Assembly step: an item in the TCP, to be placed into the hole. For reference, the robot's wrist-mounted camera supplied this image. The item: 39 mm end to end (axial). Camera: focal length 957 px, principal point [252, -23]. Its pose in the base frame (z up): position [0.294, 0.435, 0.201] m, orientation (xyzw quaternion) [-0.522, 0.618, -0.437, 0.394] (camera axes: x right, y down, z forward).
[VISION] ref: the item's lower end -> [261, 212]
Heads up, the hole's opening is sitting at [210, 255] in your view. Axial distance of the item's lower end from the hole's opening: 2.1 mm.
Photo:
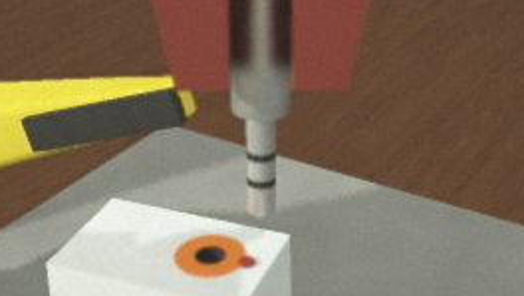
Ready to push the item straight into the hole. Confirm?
No. Shift the item 6.3 mm to the left and 5.3 mm nearer to the camera. Then slide it straight in.

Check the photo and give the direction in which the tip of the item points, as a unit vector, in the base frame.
[0.00, 0.02, -1.00]

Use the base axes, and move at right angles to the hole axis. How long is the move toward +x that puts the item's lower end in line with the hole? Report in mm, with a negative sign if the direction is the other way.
-4.6

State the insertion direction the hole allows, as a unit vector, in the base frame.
[0.00, 0.00, -1.00]

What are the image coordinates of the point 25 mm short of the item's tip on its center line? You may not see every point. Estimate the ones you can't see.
[260, 20]

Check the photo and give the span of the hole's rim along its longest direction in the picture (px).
32 px

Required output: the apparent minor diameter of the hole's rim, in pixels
19 px

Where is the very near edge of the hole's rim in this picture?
[210, 265]

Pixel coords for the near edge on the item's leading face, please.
[262, 217]

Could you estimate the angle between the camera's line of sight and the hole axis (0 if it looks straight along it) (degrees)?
56 degrees

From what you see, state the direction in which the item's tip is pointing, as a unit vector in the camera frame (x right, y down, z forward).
[0.01, 0.95, 0.31]

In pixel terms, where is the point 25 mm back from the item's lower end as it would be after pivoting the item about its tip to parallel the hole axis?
[255, 20]

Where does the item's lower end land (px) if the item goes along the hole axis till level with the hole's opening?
[262, 227]
